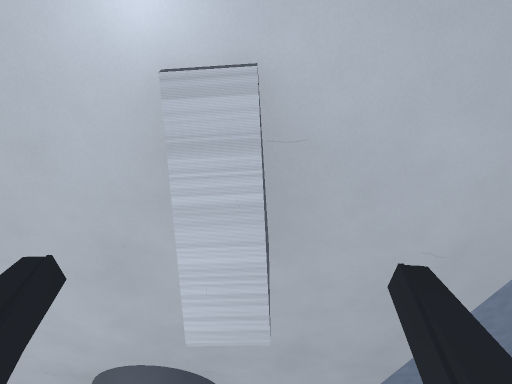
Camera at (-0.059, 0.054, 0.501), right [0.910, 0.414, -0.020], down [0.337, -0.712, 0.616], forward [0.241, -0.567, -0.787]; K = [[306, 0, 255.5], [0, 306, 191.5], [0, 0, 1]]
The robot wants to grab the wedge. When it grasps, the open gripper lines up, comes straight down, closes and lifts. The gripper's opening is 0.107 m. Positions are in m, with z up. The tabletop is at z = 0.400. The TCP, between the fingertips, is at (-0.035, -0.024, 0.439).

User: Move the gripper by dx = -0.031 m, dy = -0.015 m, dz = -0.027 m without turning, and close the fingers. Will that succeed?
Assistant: Yes
